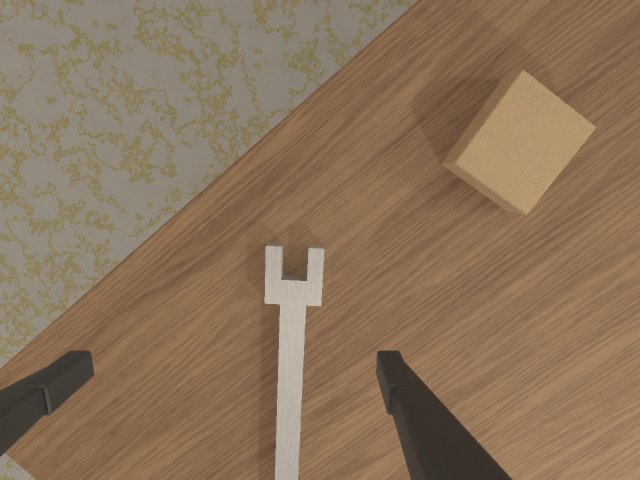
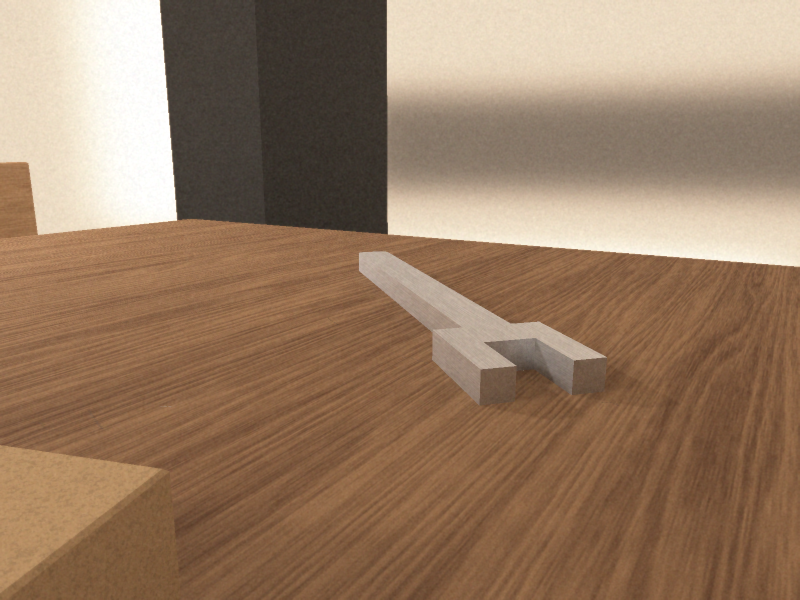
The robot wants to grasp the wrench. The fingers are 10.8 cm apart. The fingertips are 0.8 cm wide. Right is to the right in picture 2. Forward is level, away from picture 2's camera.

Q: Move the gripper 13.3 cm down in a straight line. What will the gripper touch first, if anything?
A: Nothing
